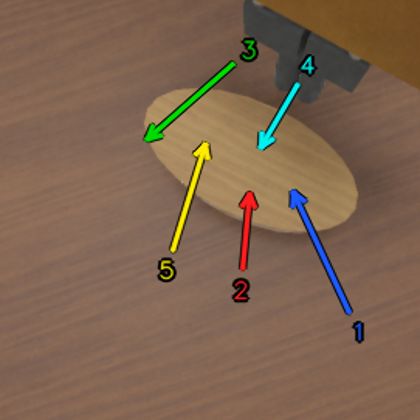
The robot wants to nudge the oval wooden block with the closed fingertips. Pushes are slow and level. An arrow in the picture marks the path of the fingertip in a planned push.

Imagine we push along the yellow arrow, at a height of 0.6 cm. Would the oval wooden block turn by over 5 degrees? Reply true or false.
true
